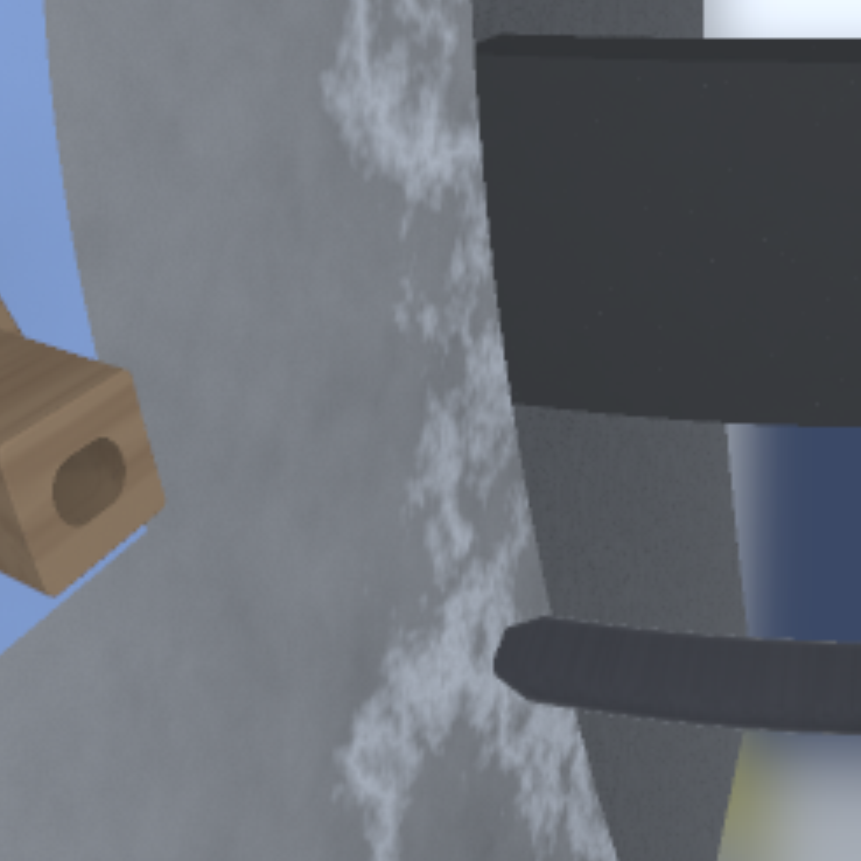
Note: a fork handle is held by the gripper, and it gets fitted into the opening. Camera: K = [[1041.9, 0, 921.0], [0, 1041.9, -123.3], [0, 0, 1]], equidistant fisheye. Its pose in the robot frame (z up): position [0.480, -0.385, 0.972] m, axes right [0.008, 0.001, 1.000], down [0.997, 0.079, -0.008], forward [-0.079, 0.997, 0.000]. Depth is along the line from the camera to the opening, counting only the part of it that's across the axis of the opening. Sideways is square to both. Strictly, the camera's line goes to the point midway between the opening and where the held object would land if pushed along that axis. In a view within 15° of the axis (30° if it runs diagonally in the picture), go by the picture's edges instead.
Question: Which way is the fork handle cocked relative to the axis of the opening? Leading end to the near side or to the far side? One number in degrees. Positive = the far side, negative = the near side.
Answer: 0

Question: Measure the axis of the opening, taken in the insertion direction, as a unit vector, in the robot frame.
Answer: [0.00, 0.00, -1.00]

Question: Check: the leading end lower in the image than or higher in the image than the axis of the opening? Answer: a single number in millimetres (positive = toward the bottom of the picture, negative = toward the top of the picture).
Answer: 6.4

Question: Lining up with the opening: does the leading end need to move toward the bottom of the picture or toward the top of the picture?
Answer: up

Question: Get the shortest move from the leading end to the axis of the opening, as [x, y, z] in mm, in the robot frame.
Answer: [-7.8, 0.5, 0.0]

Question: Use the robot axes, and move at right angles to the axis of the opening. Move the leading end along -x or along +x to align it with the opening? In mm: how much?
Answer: -x, 7.8 mm

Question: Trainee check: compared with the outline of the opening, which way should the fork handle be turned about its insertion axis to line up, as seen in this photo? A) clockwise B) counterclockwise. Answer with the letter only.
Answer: A

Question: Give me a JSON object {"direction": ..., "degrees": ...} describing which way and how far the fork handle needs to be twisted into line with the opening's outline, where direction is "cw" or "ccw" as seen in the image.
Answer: {"direction": "cw", "degrees": 11}
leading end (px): (503, 651)
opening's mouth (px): (90, 481)
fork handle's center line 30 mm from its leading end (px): (785, 685)
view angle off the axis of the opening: 47 deg
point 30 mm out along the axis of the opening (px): (275, 543)
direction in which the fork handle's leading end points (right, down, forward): [-1.00, 0.01, 0.00]
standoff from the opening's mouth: 57.5 mm
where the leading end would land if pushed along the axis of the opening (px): (102, 536)
